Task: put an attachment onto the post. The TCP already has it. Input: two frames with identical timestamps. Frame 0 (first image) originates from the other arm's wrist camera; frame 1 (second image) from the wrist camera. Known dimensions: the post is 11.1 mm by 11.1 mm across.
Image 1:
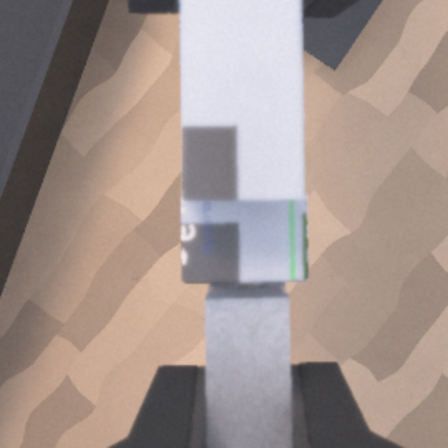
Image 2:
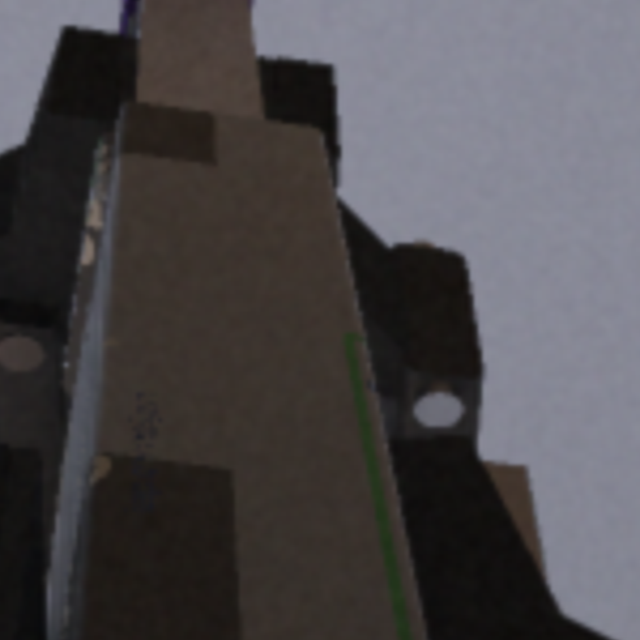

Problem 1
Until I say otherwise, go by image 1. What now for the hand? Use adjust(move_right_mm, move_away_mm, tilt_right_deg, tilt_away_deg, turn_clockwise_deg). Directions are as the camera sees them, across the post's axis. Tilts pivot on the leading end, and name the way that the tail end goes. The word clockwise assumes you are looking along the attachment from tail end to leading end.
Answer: adjust(0.2, 0.3, 0, 0, 0)
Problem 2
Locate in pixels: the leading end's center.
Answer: (245, 270)
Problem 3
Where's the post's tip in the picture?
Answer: (246, 282)
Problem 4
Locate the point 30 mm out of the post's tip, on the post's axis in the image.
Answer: (243, 69)
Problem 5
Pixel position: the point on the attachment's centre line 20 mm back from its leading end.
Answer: (243, 128)
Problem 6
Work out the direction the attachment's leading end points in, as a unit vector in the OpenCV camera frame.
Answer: [0.02, 1.00, -0.03]
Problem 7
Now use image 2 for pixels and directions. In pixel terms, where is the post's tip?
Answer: (190, 226)
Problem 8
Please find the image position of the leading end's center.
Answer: (188, 238)
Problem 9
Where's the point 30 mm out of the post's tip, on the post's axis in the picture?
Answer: (193, 450)
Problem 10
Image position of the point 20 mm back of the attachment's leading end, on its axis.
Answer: (189, 378)
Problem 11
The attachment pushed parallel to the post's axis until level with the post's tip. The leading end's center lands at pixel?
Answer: (187, 228)
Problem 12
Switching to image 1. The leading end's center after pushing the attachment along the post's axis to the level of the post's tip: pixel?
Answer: (245, 282)
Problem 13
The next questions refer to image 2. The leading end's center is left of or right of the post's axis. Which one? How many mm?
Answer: 0.2 mm left
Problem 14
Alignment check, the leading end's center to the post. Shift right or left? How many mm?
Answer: 0.2 mm right
